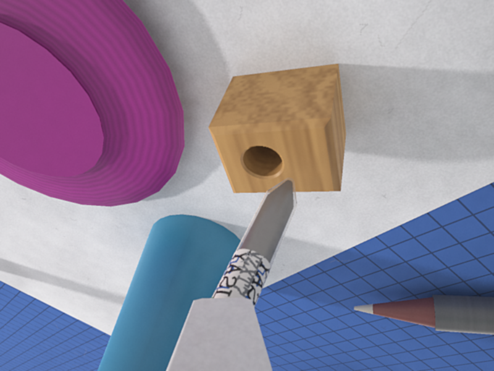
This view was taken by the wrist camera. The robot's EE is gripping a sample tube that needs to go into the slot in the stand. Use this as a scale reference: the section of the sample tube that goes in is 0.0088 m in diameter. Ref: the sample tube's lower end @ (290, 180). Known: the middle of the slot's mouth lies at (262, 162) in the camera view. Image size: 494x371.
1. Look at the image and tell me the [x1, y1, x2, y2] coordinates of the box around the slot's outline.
[242, 147, 281, 177]

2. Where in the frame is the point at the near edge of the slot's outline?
(265, 148)

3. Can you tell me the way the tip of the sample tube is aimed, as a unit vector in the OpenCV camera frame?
[0.38, -0.66, 0.65]

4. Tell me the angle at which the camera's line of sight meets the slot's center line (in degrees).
43 degrees

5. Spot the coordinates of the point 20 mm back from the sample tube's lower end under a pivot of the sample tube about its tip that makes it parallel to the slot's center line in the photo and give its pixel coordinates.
(277, 239)

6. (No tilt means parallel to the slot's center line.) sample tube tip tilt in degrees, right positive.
9

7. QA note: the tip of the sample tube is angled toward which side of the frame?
Right

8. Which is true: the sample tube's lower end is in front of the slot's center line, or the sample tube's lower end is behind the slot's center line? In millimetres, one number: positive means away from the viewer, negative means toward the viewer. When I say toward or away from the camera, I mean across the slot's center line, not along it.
-2.5

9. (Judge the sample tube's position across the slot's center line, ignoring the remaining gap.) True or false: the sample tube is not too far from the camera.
True
